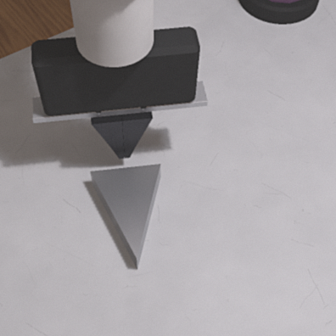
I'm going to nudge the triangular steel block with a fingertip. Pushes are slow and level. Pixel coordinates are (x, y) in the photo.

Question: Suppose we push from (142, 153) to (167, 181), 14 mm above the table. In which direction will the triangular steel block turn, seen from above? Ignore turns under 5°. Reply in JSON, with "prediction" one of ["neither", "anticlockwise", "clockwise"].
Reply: {"prediction": "clockwise"}
